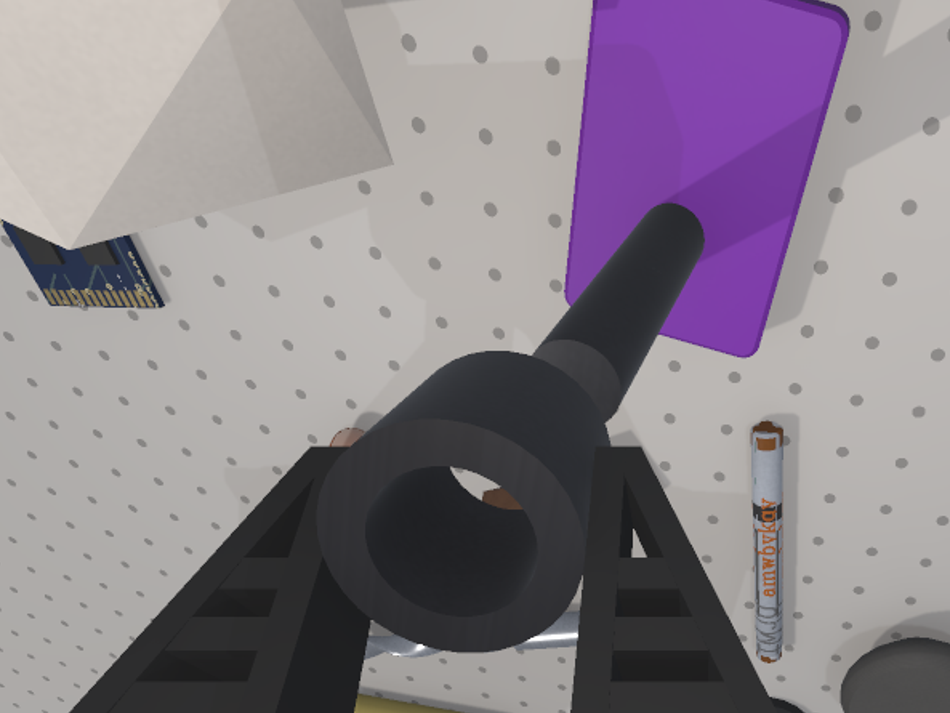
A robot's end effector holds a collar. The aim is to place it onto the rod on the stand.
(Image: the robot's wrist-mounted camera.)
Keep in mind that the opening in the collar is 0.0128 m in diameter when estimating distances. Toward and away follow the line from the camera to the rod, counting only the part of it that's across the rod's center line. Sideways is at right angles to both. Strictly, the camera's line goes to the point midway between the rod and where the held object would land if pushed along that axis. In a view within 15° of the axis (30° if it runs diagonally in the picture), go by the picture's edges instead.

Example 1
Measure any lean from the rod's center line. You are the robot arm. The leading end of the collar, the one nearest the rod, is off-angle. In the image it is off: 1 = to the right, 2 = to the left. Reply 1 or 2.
2
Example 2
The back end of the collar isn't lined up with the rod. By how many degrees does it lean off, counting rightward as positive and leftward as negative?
+2°
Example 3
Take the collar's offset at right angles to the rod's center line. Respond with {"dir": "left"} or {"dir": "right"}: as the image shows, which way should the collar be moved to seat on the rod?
{"dir": "right"}
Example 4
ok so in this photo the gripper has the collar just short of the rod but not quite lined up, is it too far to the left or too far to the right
too far to the left
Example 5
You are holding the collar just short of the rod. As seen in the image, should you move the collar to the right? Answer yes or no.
Yes
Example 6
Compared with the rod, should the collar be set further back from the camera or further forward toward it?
Further back
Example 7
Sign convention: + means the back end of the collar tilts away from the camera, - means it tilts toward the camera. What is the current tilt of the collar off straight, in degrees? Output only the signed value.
-15
